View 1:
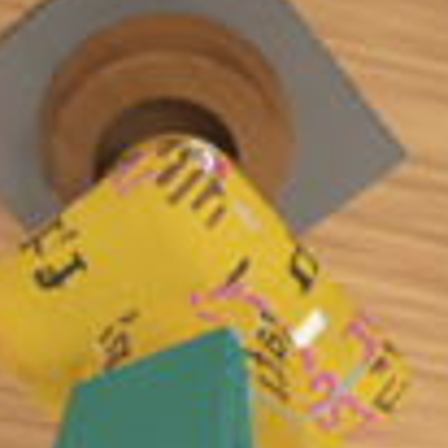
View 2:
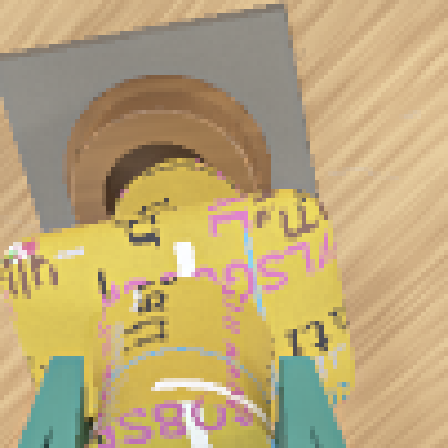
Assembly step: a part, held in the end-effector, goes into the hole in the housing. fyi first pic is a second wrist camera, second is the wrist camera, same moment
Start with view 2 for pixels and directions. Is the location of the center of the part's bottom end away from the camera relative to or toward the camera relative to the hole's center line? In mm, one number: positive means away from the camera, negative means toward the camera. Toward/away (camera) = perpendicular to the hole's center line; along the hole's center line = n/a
0.4
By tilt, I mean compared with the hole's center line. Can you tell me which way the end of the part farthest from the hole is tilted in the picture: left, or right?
Right
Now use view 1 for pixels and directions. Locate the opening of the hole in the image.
(166, 166)
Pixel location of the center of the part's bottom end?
(171, 190)
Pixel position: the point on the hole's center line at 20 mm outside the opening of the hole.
(171, 239)
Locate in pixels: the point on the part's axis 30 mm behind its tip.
(186, 323)
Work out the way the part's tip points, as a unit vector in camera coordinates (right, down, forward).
[-0.08, -0.65, 0.76]
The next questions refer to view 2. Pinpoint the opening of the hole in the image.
(163, 197)
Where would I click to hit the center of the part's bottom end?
(181, 205)
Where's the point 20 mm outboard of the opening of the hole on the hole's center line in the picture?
(151, 260)
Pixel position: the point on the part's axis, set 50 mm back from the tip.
(182, 387)
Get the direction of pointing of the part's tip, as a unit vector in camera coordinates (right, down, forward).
[0.00, -0.61, 0.79]
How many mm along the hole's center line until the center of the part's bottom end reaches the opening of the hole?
0.7 mm
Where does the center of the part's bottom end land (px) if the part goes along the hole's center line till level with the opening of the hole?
(182, 203)
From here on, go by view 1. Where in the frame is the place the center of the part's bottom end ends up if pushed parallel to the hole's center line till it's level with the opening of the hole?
(171, 188)
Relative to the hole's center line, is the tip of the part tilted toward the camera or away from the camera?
toward
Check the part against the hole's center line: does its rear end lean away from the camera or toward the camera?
away
